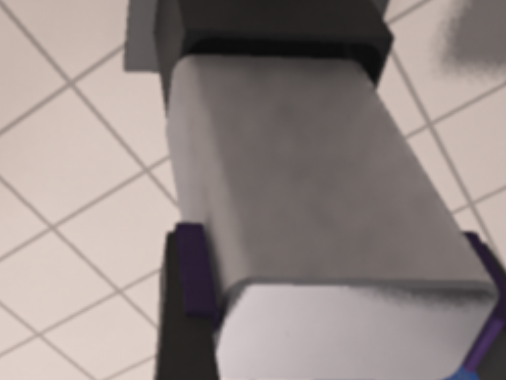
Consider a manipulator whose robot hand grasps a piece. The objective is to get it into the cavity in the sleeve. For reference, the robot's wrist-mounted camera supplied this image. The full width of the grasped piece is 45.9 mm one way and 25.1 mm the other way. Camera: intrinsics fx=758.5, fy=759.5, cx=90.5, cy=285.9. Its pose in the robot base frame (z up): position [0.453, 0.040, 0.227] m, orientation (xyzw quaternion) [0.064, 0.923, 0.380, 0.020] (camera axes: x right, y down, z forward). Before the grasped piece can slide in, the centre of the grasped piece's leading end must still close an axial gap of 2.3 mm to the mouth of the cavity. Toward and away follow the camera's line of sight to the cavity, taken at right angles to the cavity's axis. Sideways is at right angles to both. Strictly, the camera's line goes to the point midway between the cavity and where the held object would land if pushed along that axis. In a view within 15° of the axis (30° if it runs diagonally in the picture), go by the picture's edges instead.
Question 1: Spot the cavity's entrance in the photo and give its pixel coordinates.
[276, 89]
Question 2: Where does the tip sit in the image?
[261, 103]
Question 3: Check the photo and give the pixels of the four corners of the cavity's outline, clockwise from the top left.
[189, 35], [387, 44], [355, 138], [175, 131]
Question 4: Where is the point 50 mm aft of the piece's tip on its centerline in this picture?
[309, 231]
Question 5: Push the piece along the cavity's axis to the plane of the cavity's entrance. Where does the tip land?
[259, 98]
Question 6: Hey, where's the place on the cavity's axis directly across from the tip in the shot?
[278, 94]
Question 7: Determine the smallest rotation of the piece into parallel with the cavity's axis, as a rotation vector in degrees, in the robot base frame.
[-2, 1, 0]
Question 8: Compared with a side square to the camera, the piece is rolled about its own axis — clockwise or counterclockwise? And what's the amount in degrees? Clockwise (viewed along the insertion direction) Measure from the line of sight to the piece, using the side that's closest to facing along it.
clockwise, 29°
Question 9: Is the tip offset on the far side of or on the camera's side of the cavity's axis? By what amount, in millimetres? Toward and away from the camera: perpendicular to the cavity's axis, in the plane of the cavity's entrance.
far side, 1 mm
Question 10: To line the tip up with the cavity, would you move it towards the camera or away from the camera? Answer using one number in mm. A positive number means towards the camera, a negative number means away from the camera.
1
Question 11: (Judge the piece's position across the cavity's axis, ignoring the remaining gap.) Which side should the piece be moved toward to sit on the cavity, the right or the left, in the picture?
right
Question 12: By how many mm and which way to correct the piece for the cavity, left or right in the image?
4 mm right
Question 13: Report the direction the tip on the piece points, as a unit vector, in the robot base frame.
[0.02, 0.03, -1.00]
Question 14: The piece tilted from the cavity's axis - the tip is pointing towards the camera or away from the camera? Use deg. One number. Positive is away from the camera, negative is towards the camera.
1
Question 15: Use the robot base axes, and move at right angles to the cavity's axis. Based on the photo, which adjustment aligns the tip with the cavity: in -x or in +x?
-x
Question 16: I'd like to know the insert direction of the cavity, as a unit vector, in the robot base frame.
[0.00, 0.00, -1.00]
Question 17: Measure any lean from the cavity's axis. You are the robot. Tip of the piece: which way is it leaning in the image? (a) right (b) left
b
